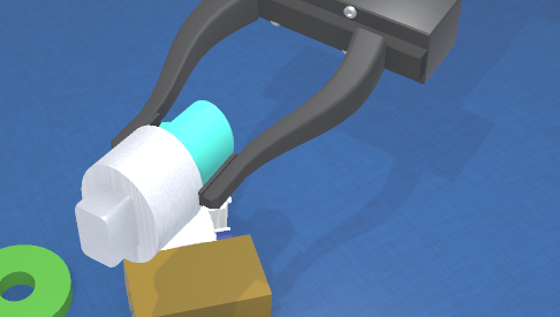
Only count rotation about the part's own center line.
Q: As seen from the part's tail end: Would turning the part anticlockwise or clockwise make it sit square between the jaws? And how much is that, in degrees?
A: 6 deg anticlockwise
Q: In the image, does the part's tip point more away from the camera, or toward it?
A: toward
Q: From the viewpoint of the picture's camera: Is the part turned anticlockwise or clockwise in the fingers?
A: anticlockwise
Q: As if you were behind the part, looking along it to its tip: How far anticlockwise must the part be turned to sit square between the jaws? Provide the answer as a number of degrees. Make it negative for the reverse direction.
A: 6
